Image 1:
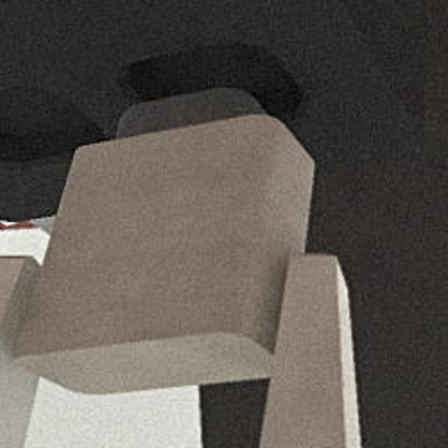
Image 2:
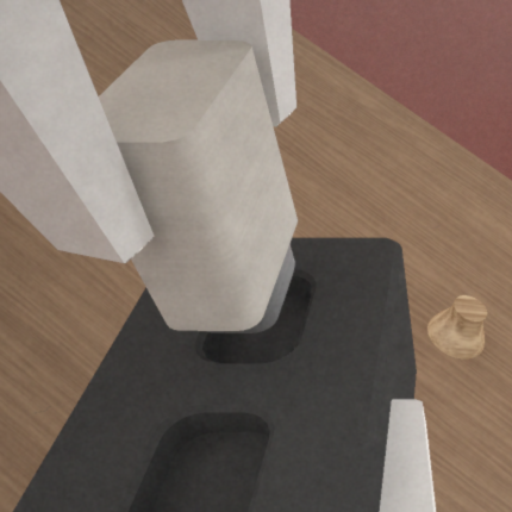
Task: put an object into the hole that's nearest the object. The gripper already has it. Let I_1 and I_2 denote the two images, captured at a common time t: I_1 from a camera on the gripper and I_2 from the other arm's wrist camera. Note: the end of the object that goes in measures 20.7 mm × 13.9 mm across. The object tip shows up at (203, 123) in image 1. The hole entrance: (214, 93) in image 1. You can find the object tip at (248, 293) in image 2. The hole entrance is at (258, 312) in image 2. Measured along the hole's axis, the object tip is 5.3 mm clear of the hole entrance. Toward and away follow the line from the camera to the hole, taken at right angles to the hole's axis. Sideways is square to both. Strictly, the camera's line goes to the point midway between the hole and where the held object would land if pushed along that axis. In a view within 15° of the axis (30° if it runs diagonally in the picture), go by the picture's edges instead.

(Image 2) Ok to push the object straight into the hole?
Yes. It's lined up and straight, so slide it straight in.

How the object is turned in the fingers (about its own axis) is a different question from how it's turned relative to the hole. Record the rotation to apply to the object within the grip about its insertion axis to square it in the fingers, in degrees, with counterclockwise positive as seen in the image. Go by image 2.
-15.5°

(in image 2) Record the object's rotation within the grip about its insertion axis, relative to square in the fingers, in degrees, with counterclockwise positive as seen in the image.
+15.5°
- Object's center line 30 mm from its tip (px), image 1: (163, 318)
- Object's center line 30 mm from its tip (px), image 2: (186, 130)
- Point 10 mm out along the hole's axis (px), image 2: (242, 270)
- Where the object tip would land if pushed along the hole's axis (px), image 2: (257, 315)
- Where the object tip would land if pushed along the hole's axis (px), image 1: (210, 94)

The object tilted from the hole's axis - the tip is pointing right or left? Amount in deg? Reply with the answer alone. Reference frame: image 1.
Left, 0.3°
